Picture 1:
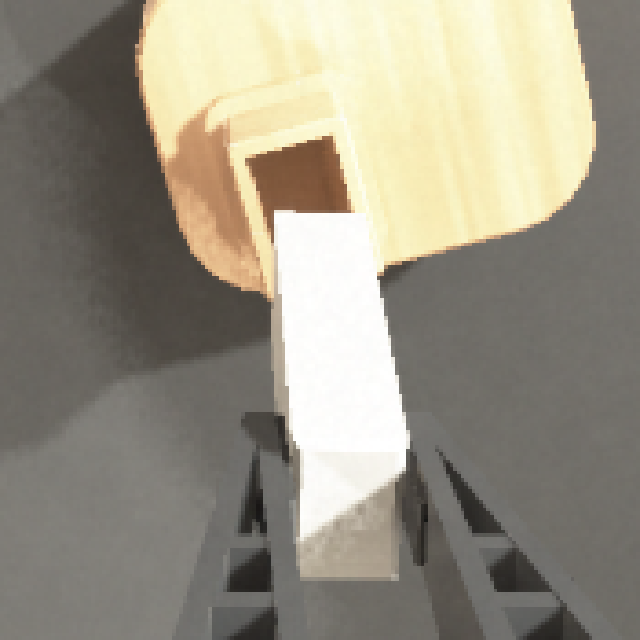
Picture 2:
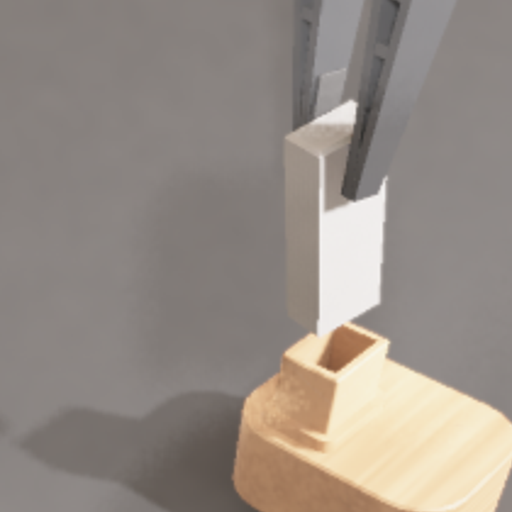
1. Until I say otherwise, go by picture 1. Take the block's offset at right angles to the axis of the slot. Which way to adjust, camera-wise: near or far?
Near.

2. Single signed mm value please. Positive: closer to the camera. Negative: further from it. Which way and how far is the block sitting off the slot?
-3.5

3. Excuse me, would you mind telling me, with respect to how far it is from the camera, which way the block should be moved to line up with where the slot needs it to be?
Nearer the camera

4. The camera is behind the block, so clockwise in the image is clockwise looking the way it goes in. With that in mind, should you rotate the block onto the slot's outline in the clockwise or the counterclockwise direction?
Rotate it in the counterclockwise direction.

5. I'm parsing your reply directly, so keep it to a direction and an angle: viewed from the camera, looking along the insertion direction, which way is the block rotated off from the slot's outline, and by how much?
clockwise 16°

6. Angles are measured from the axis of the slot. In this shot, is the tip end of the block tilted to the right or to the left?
It's tilted to the right.

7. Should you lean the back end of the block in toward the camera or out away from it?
toward

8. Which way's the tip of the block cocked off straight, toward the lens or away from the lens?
Toward

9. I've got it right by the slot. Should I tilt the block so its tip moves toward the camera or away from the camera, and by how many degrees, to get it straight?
Tip away from the camera, 11°
